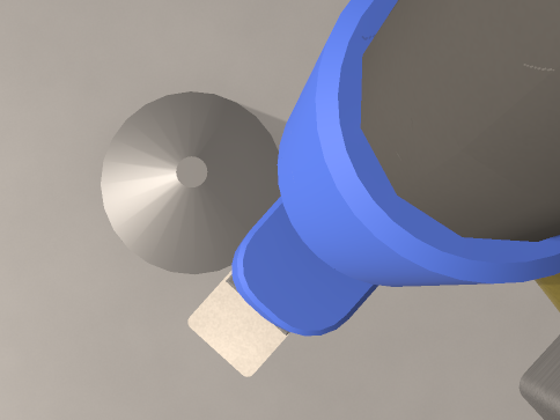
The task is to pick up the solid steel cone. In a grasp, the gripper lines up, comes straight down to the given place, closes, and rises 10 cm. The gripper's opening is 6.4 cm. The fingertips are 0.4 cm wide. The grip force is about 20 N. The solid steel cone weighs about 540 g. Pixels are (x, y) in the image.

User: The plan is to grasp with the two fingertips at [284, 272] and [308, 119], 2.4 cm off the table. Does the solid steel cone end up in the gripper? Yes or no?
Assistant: No
